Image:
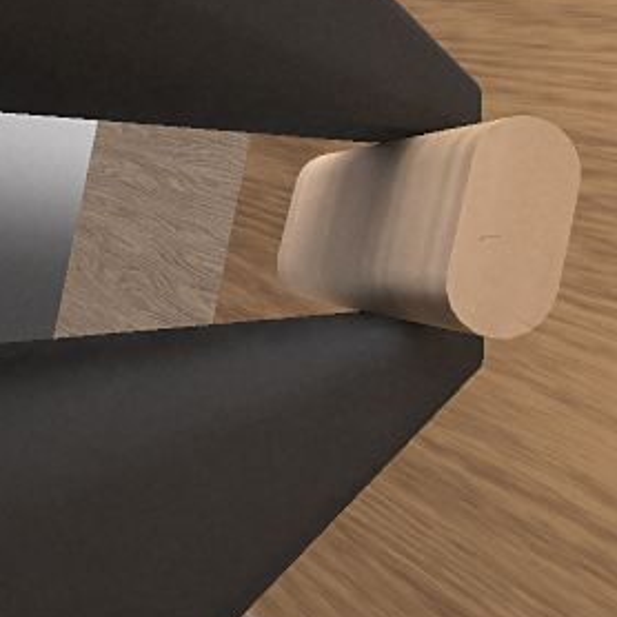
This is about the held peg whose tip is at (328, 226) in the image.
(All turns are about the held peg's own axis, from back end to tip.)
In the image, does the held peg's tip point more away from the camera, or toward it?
Away
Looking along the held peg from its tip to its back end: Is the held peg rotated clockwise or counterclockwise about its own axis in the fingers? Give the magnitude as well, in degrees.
Counterclockwise, 13°
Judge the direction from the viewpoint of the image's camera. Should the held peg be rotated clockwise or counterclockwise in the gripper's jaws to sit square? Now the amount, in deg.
Counterclockwise, 13°
